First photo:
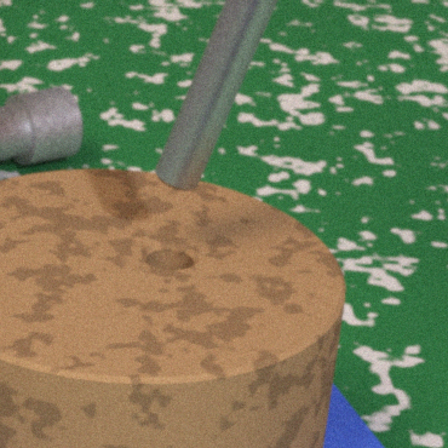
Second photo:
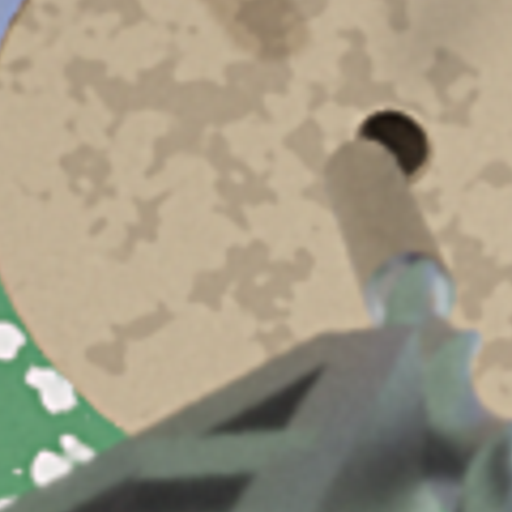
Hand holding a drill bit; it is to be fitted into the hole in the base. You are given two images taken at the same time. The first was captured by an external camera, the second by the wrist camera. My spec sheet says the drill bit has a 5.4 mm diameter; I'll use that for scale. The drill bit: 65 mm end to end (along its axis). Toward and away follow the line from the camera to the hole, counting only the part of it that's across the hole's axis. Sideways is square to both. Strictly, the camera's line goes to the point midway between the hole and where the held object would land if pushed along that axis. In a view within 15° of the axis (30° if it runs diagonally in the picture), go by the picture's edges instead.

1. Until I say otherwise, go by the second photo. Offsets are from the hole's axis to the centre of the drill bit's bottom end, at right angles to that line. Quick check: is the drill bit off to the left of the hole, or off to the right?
It's off to the left.

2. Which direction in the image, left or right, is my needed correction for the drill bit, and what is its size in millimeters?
Right, 1.2 mm

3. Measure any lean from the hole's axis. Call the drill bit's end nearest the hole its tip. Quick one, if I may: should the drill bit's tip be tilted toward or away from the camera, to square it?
Toward

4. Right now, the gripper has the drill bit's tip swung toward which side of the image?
Left

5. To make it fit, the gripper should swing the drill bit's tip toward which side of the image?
Right

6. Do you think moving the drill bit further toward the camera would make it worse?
Yes

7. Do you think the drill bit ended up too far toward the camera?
Yes

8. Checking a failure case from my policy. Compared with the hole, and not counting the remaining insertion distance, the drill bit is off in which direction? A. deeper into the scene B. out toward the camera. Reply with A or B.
B
